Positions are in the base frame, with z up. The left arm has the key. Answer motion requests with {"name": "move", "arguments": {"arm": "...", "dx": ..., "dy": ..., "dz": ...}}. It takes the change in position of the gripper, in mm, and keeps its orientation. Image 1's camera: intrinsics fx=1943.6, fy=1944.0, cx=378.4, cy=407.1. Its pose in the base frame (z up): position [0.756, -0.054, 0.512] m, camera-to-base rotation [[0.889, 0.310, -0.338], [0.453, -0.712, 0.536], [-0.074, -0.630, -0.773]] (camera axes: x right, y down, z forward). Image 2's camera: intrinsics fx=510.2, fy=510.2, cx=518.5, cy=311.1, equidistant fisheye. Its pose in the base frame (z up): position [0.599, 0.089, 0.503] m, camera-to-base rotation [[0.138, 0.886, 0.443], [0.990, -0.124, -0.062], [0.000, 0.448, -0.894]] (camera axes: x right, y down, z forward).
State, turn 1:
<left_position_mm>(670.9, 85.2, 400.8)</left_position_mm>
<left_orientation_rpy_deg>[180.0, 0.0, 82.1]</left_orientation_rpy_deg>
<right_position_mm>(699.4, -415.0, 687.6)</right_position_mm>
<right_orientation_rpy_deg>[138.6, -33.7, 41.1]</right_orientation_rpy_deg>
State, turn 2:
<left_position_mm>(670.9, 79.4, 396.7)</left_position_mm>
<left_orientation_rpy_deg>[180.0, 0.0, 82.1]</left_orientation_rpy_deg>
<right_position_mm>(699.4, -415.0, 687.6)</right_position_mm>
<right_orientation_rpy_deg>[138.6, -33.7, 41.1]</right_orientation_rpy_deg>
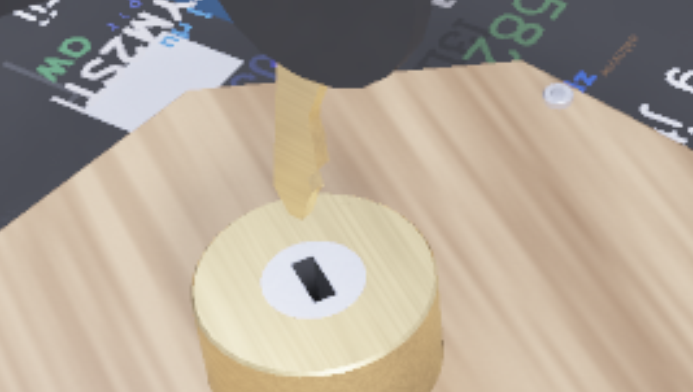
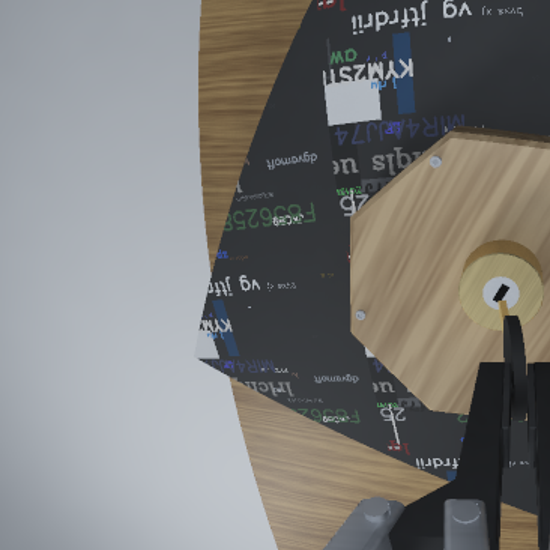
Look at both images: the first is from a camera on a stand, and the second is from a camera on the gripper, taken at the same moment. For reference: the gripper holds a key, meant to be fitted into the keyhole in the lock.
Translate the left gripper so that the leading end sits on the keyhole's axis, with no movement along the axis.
{"name": "move", "arguments": {"arm": "left", "dx": 0.8, "dy": -0.7, "dz": 0.0}}
